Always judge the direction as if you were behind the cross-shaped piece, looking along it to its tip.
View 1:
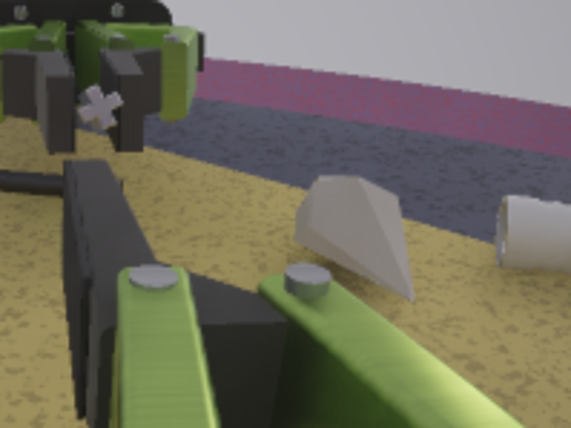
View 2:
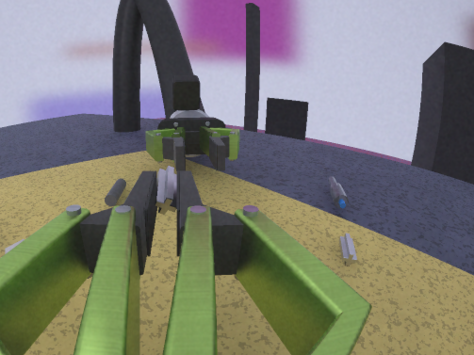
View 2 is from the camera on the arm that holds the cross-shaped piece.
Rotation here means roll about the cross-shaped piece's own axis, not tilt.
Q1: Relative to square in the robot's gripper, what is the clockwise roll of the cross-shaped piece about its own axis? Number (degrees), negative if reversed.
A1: 24

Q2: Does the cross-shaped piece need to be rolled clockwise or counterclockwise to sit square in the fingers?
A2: Counterclockwise
